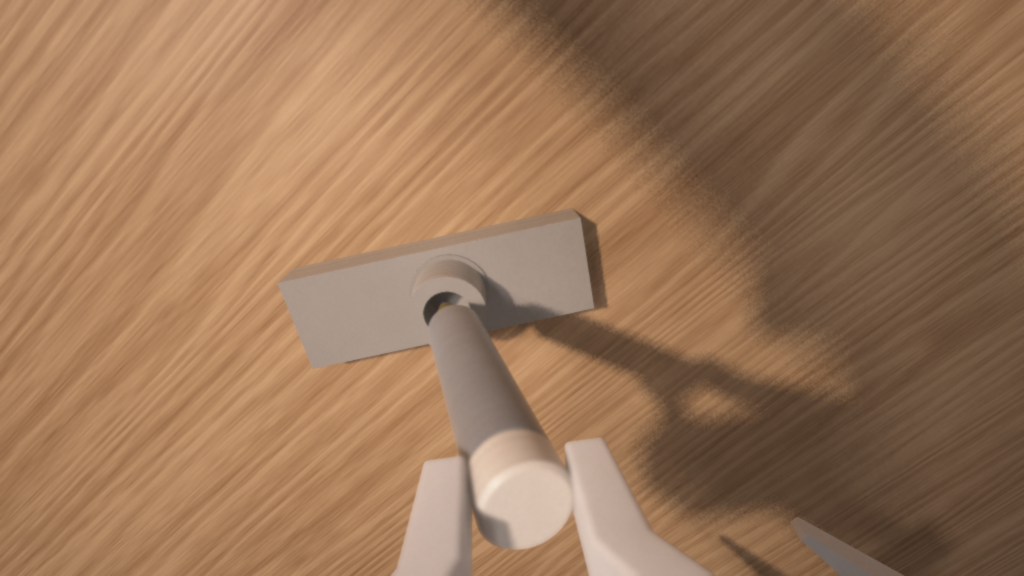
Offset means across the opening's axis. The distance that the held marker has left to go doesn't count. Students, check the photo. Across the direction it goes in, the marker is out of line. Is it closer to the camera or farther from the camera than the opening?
Closer
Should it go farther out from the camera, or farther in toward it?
Farther out from the camera, 6 mm.
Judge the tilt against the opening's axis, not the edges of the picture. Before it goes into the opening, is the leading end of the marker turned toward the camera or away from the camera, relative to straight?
away
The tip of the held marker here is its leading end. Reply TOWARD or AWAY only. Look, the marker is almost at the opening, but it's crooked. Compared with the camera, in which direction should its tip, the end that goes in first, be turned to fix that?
TOWARD
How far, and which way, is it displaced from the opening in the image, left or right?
2 mm left
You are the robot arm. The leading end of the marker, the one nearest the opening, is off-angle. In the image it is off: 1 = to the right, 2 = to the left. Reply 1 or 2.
2
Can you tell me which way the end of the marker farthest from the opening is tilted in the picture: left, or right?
Right
